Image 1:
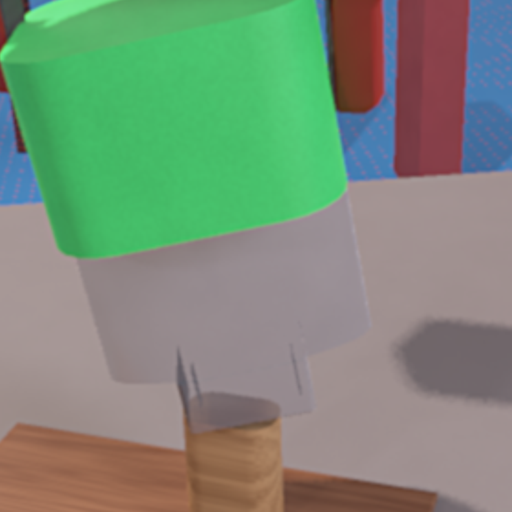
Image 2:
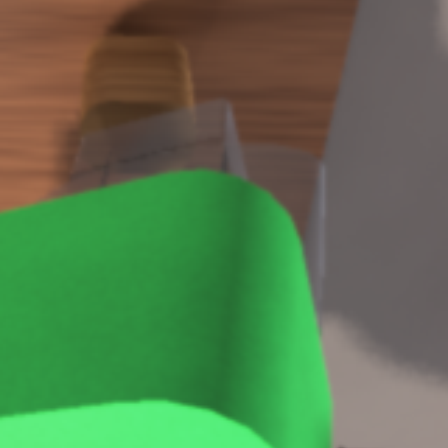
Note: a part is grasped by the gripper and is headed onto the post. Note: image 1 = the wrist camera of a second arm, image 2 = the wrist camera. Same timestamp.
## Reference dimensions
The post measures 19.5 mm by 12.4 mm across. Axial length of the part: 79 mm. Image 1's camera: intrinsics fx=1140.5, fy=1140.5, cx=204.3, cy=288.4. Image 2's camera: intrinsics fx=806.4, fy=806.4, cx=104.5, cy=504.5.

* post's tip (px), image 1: [231, 410]
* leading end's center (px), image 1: [250, 399]
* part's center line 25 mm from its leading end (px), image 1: [224, 287]
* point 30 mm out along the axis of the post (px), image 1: [225, 275]
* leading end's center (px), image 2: [167, 165]
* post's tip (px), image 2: [137, 139]
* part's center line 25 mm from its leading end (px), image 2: [147, 260]
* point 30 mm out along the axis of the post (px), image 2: [141, 242]
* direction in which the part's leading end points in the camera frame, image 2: [0.17, -0.81, 0.57]
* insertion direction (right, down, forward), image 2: [0.01, -0.78, 0.62]
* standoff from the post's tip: 4.5 mm
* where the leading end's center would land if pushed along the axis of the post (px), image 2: [166, 151]
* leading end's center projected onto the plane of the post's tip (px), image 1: [251, 419]
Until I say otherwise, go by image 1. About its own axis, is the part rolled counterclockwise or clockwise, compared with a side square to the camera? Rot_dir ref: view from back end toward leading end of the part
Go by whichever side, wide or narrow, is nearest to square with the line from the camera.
clockwise
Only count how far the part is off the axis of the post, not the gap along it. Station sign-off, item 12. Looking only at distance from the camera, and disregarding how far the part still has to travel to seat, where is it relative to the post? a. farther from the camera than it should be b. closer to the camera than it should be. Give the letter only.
b
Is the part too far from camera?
No
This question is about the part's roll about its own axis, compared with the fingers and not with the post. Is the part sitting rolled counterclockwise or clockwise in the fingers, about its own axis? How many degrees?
21° counterclockwise
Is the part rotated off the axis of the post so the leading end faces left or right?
right
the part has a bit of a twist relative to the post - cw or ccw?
ccw
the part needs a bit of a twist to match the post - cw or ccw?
cw
